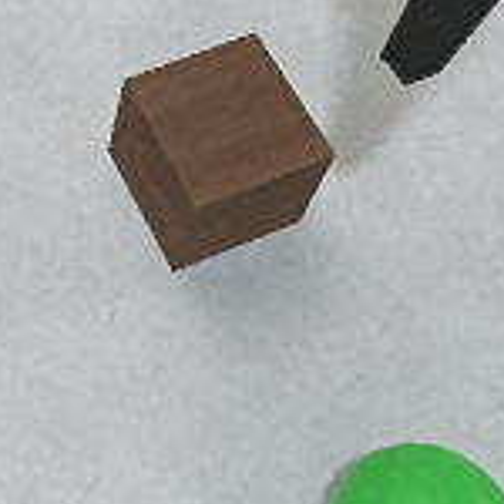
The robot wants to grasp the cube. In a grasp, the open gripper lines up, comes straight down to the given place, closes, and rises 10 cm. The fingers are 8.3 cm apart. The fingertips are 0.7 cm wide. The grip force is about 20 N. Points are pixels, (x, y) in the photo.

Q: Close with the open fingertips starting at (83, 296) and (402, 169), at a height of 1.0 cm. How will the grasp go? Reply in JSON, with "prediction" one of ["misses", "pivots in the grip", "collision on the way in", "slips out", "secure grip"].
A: {"prediction": "secure grip"}
